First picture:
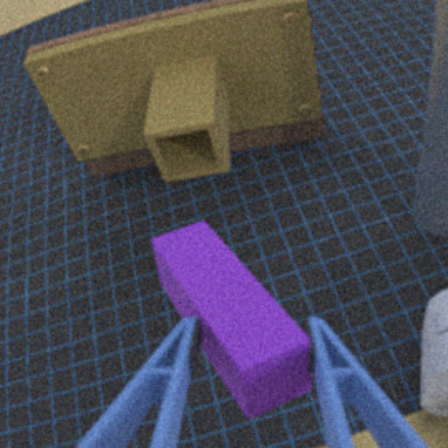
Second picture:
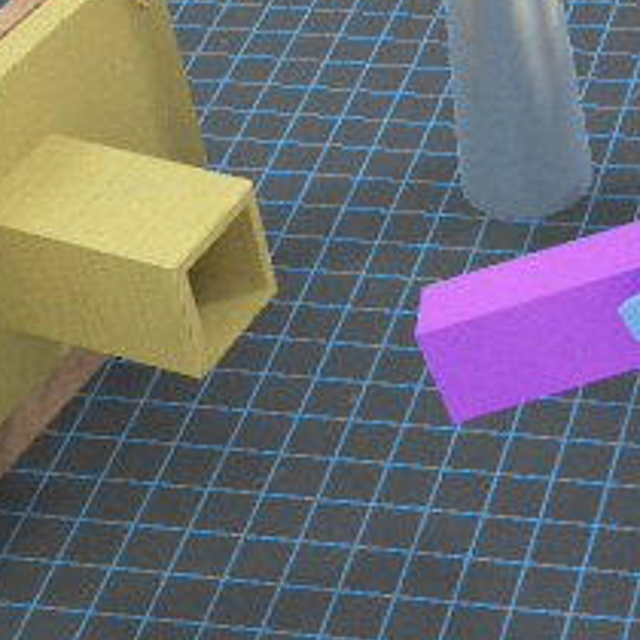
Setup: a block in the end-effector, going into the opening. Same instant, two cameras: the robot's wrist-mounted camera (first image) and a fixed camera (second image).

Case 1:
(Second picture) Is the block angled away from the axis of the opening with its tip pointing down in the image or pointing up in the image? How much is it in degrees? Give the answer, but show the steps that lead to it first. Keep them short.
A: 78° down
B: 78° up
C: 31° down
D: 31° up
Tip at (437, 354)
20 mm back along its center line: (576, 312)
If it were straight, that would be at (569, 388)
The difference has a component of 75.7 px up in the image
At about 7.41 px/mm, that's 75.7 / 7.41 = 10.2 mm
Its back end leans asin(10.2 / 20) = 31° that way, so its tip points down in the image
=> C
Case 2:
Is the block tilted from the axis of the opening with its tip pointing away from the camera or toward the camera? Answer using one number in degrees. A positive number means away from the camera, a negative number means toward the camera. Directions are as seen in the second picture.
-10
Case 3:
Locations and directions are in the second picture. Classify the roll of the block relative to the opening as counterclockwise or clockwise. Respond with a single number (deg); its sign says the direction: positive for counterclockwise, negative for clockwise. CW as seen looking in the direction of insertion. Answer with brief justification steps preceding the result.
Across its tip, its midline runs from (418, 311) to (456, 397)
Matched to the opening, that would run from (418, 316) to (456, 392)
So it's rolled about 11° clockwise
=> -11
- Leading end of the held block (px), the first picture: (182, 253)
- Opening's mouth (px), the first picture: (187, 153)
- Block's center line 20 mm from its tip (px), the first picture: (213, 295)
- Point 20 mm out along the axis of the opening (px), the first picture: (184, 205)
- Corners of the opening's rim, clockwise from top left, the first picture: (153, 139), (207, 129), (220, 168), (169, 176)
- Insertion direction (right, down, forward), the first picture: [-0.04, -0.80, 0.60]
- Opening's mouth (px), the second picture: (228, 280)
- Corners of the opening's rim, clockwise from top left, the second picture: (247, 203), (268, 288), (209, 356), (186, 271)
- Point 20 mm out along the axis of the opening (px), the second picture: (352, 311)
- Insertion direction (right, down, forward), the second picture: [-0.93, -0.22, 0.29]
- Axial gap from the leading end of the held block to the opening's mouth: 33.2 mm
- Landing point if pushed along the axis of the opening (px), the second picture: (229, 301)
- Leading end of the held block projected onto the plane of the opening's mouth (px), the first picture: (187, 161)
